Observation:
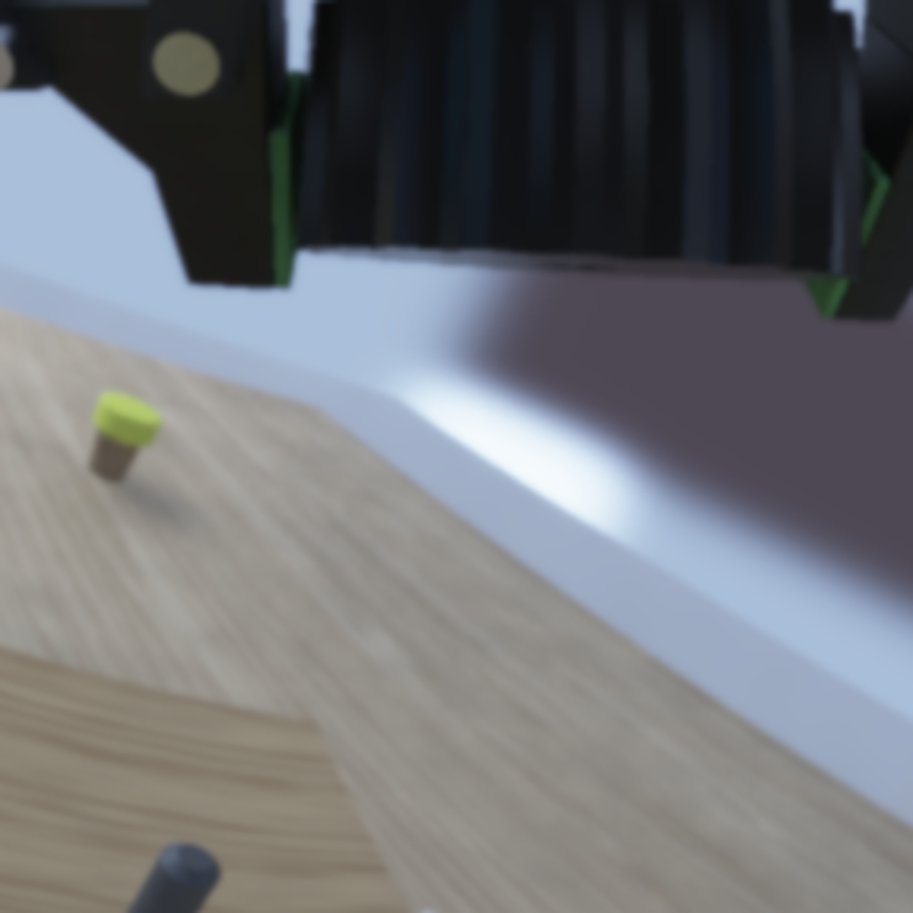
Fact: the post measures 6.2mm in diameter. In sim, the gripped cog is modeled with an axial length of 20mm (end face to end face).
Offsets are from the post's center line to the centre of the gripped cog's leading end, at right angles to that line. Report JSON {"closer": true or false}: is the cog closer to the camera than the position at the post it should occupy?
{"closer": false}

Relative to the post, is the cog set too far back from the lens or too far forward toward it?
Too far back from the lens, 7.6 mm.

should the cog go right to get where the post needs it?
no

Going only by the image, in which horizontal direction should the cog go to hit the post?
Leftward

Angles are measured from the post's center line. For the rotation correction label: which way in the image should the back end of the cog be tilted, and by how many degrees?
Right, 22°

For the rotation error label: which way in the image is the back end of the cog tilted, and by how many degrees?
Left, 22°

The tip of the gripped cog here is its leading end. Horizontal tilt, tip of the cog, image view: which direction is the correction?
Left
